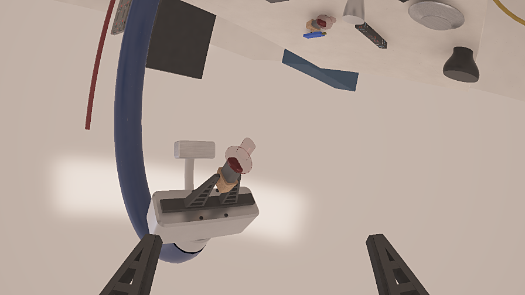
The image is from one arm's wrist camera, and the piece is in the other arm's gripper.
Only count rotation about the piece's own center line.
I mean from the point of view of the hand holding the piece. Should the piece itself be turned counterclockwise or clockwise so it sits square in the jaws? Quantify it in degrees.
8° counterclockwise
